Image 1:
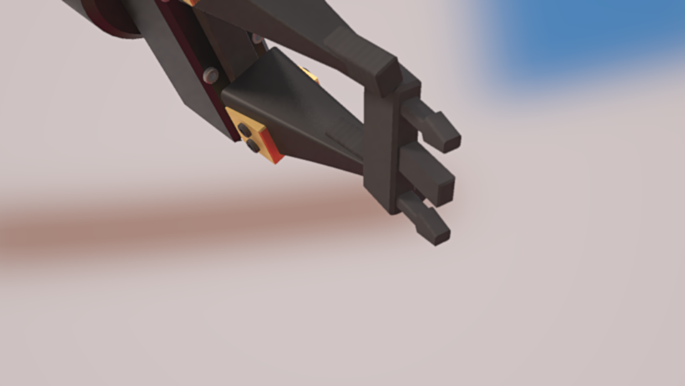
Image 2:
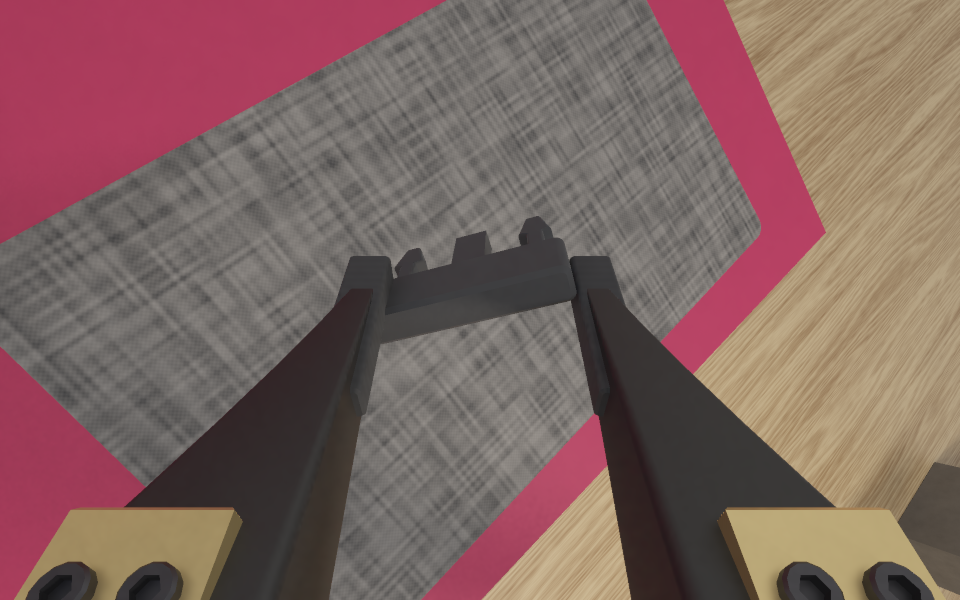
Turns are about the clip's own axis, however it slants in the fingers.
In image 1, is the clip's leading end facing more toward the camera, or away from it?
toward
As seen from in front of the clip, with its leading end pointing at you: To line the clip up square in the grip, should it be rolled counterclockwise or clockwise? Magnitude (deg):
17 degrees counterclockwise
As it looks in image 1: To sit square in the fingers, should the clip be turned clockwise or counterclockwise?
counterclockwise
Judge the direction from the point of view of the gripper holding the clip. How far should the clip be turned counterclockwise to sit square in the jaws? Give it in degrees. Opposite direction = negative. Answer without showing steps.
-17
